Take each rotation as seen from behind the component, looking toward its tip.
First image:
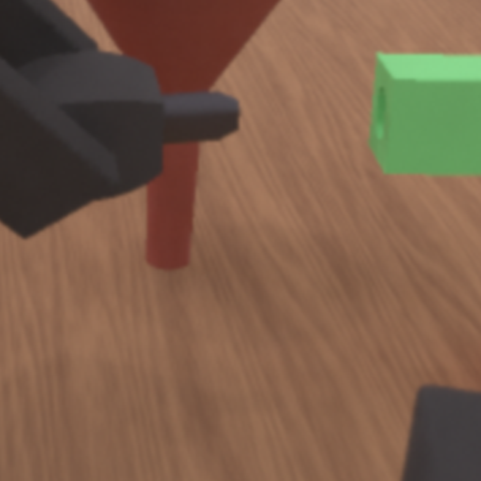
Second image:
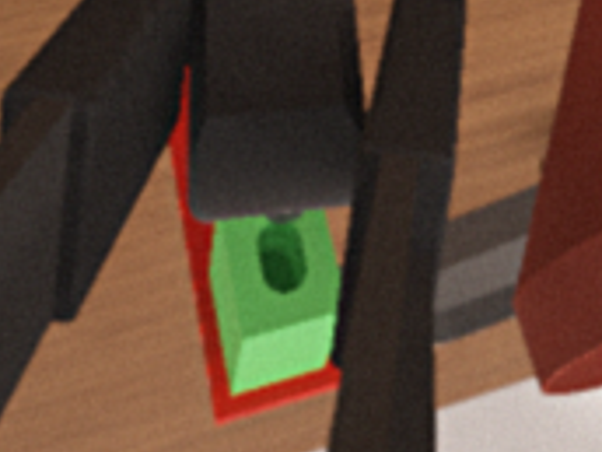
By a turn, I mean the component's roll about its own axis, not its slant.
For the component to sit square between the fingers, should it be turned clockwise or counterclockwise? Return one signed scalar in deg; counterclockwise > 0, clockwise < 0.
-15.3

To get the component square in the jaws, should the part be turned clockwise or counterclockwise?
clockwise

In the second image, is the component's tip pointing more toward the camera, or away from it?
away
